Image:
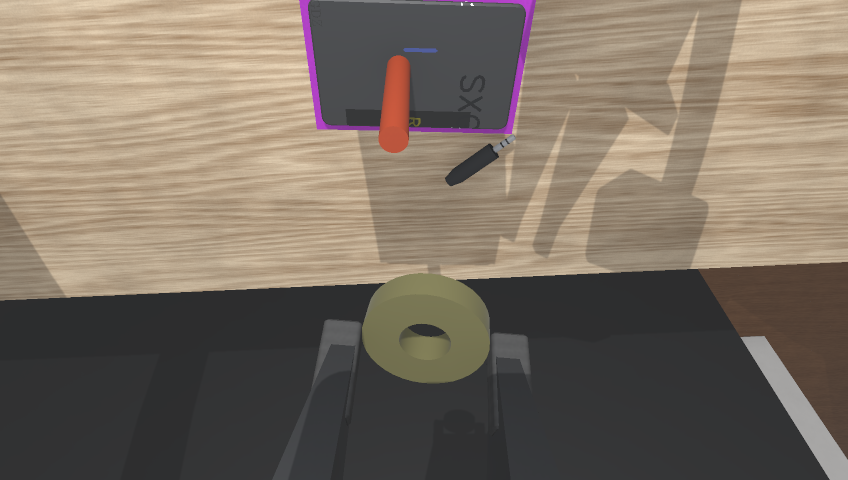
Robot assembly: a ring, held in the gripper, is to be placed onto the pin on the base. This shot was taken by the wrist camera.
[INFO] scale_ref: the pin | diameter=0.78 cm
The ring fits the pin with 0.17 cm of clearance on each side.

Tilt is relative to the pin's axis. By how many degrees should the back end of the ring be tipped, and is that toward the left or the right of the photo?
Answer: 7°, toward the right.

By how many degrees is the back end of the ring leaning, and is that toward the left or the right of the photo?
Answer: 7°, toward the left.

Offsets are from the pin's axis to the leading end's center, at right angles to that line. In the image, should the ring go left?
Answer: Yes

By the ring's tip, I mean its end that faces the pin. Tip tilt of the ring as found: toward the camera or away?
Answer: As found, the tip is tilted 7° away from the camera.

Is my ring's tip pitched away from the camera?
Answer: Yes.

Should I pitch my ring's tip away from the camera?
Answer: No.

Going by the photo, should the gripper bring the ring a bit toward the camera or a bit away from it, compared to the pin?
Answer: A bit toward the camera, 22.4 mm.
